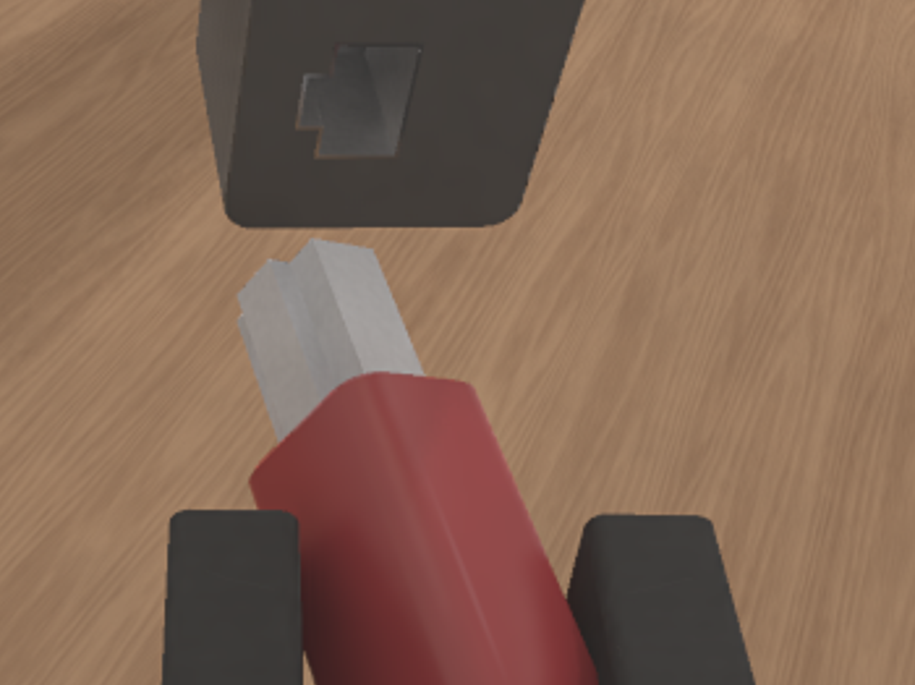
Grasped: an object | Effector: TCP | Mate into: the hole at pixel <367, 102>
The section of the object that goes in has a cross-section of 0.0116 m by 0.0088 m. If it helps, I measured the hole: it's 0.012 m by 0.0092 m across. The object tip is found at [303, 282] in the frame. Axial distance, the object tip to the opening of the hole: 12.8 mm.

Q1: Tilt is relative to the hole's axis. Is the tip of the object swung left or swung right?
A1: It's swung left.

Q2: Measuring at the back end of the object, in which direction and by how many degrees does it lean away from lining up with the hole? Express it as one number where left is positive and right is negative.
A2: -7°

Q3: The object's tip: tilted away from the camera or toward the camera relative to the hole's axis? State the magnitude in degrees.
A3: toward, 12°

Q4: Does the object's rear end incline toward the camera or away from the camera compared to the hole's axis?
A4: away

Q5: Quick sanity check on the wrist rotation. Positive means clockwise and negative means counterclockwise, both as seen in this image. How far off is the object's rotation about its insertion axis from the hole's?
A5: 25°

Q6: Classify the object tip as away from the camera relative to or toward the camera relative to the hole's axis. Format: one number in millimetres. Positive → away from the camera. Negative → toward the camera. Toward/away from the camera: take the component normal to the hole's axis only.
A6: 6.7

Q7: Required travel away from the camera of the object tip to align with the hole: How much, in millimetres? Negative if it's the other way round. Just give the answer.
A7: -6.7

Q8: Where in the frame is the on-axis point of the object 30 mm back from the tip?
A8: [422, 600]

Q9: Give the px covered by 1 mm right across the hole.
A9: 11.5

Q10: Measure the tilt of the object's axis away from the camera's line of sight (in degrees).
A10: 58°

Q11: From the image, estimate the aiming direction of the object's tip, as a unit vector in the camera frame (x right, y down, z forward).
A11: [-0.28, -0.80, 0.53]

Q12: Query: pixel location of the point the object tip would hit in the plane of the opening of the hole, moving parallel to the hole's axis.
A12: [281, 183]

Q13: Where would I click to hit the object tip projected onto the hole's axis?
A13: [396, 201]
